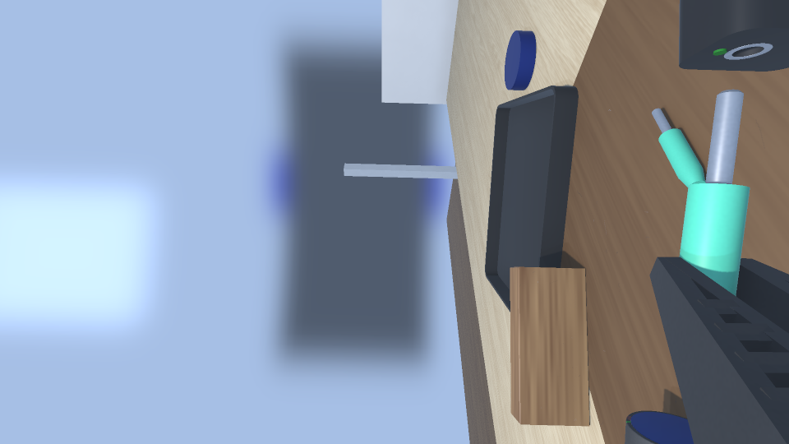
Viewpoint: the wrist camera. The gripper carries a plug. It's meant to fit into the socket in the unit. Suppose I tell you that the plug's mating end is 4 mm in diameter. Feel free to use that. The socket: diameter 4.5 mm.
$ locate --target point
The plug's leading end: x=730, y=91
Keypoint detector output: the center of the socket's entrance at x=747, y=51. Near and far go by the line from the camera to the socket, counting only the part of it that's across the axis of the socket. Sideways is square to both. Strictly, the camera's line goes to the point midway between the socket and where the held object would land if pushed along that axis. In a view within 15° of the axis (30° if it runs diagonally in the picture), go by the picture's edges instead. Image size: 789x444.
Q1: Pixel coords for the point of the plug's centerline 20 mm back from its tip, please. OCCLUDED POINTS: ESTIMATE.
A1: x=716, y=197
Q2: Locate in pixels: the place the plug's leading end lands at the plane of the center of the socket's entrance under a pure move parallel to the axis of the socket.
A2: x=730, y=57
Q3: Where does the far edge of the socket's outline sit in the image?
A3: x=747, y=55
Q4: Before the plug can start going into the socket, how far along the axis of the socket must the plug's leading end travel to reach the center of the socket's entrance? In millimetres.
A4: 6.5 mm
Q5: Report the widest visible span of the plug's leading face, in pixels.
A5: 19
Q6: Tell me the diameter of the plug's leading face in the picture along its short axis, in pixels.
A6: 4
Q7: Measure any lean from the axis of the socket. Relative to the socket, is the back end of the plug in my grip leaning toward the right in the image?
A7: No
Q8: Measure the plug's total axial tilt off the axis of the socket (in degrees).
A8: 6
